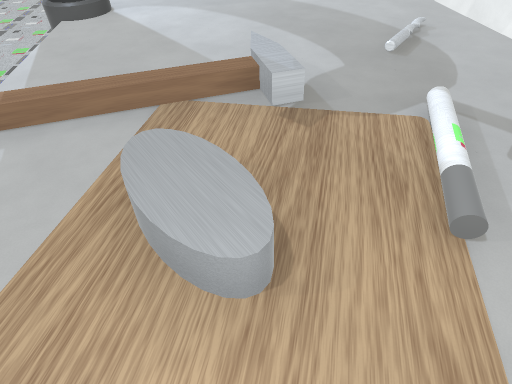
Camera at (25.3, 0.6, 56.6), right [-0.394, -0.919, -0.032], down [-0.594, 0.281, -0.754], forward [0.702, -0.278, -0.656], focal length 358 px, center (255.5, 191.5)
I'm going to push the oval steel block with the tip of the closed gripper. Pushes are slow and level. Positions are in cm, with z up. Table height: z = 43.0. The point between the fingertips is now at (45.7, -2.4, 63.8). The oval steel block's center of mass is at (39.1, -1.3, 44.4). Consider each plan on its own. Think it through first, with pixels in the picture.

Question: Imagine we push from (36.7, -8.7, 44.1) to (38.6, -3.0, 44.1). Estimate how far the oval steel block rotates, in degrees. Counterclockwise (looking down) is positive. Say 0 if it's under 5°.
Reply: Center of mass: (192, 200)
Path: (340, 192) to (226, 200)
Looking along the push, its line passes 0.1 cm right of the center of mass.
That leaves almost no lever to turn it.
Answer: 0

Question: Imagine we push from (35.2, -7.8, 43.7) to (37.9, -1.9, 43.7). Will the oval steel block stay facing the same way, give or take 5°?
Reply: Center of mass: (192, 200)
Path: (341, 220) to (212, 221)
Looking along the push, its line passes 0.8 cm left of the center of mass.
Pushing on the left turns it clockwise.
Answer: No.

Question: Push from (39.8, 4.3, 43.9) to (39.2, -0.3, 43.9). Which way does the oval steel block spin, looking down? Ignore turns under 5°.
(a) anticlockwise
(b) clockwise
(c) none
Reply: Center of mass: (192, 200)
Path: (79, 231) to (174, 212)
The line of the push goes through the center of mass.
That leaves almost no lever to turn it.
Answer: c
